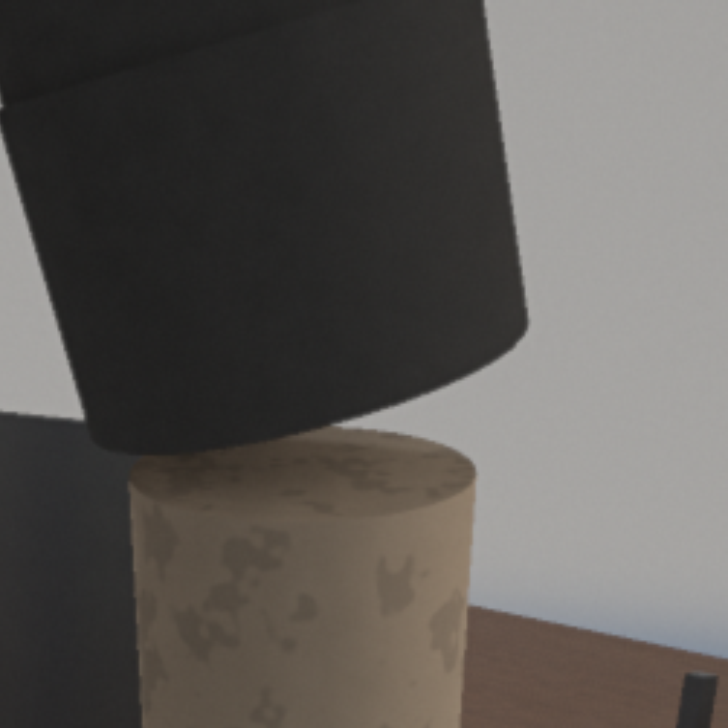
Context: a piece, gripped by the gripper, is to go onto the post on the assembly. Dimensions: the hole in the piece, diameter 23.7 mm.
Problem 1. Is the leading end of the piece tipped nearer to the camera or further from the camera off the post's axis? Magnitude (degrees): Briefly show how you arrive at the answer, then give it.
If it were straight, the piece would be seen about 78° from end-on
It's seen about 79° from end-on
Its rear end leans 79 - 78 = 1° further from the camera, so its leading end points nearer to the camera
=> 1 deg nearer
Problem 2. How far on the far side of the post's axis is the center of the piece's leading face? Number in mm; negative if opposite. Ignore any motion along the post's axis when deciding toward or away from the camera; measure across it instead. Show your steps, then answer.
Leading end at (304, 379), post at (301, 469)
Gap along the axis ≈ 4.8 mm
Pushed straight on, it lands at (304, 449)
Its miss has a component of 19.2 px further from the camera
Scale that way ≈ 3.89 px/mm
Offset = 19.2 / 3.89 = 4.9 mm
=> 4.9
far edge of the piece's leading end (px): (305, 336)
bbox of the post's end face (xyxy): [129, 426, 476, 521]
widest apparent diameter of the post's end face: 347 px
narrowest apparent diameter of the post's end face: 95 px
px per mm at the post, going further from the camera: 4.1
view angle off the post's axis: 75 deg
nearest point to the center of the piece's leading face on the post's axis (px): (301, 395)
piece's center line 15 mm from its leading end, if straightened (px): (306, 134)
